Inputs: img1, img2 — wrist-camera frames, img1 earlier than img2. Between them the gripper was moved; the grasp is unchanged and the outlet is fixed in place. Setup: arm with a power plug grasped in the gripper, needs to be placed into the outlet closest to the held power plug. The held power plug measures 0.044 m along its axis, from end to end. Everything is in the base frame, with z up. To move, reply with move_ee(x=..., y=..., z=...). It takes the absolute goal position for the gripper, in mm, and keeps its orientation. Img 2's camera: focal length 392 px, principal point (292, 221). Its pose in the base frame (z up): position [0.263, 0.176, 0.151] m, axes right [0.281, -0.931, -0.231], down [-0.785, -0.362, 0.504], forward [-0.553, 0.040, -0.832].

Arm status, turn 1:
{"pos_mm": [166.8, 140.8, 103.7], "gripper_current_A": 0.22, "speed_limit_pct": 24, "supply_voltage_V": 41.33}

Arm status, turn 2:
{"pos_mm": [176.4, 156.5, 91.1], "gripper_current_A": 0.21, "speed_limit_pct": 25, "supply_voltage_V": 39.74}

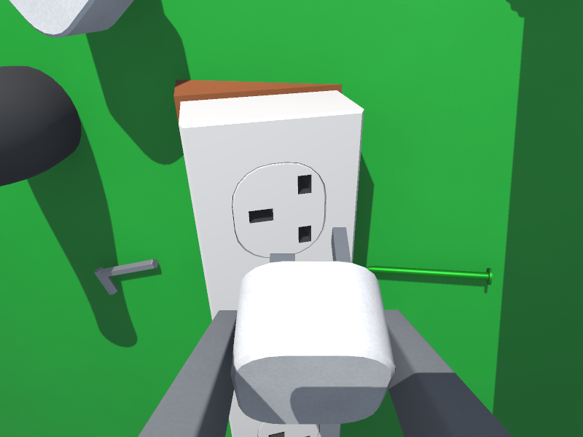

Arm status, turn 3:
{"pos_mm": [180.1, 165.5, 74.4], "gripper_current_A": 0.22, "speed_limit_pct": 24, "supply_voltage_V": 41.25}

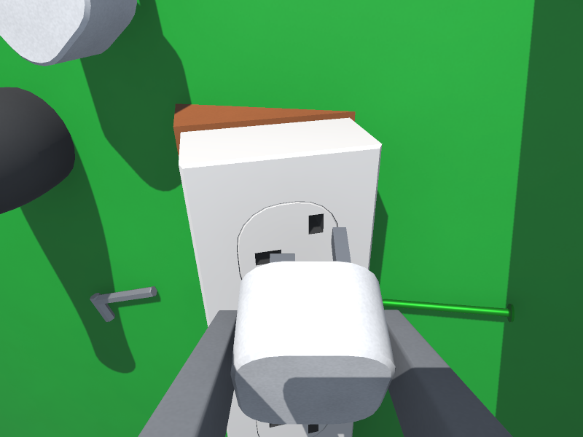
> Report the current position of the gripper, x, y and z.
[180.1, 165.5, 74.4]

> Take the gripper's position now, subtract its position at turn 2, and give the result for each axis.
[3.7, 9.0, -16.7]

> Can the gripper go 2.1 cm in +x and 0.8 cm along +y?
move_ee(x=201.1, y=173.5, z=74.4)
